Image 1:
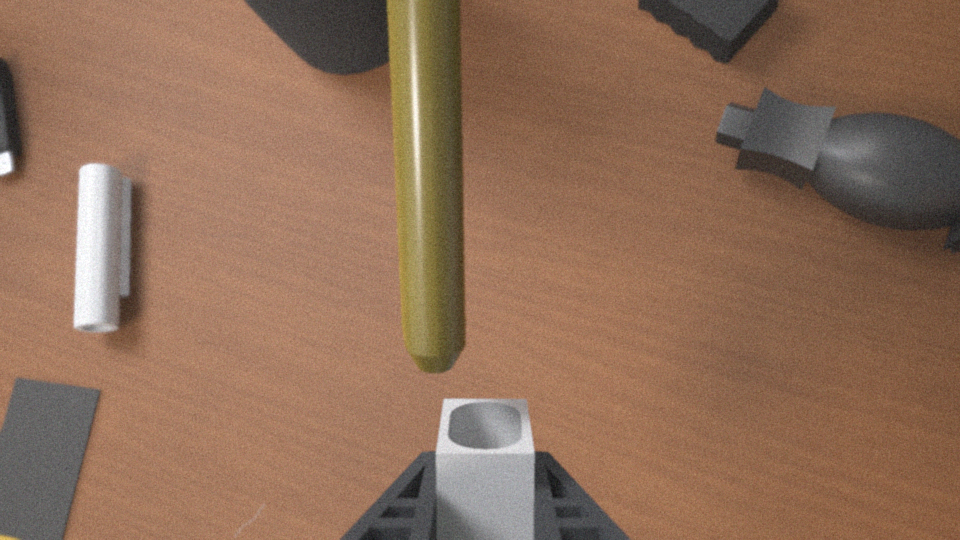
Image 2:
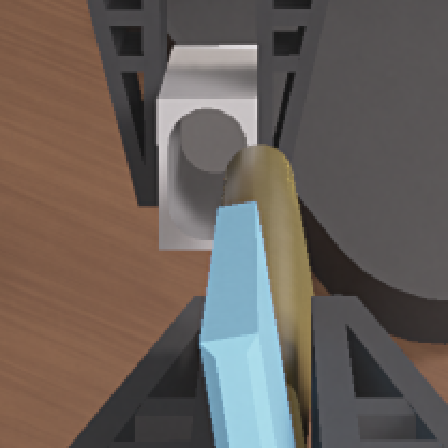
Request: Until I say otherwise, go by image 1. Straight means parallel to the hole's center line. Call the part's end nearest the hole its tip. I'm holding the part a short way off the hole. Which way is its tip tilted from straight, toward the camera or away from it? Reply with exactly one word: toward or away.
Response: away

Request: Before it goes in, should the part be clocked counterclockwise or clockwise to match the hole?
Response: clockwise

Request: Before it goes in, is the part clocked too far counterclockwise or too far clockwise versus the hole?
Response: counterclockwise

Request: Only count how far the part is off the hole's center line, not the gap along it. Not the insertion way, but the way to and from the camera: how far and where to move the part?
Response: 1 mm closer to the camera

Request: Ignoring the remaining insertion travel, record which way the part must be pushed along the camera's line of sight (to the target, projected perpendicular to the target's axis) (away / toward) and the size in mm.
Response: Toward, 1 mm

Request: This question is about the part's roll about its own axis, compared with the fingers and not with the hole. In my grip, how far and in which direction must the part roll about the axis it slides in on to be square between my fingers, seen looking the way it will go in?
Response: 9° clockwise

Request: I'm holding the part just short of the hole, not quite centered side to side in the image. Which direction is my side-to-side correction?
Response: Rightward.

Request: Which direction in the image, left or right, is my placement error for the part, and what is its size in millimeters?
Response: Left, 7 mm

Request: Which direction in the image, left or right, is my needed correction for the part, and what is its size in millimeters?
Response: Right, 7 mm
